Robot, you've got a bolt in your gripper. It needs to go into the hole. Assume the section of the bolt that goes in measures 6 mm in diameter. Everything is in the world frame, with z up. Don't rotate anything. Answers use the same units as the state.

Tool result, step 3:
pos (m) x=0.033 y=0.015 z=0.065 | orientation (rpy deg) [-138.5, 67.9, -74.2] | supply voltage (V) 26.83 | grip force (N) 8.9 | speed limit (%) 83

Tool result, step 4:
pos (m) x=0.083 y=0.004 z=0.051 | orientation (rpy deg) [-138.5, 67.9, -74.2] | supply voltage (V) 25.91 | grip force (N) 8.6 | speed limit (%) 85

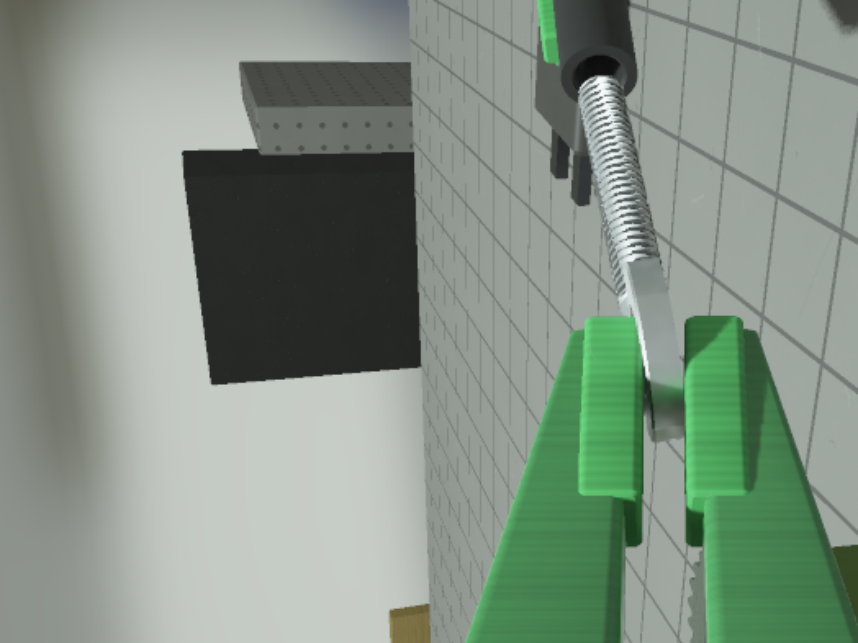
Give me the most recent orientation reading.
[-138.5, 67.9, -74.2]
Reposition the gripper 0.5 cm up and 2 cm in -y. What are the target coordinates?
x=0.083 y=-0.016 z=0.056
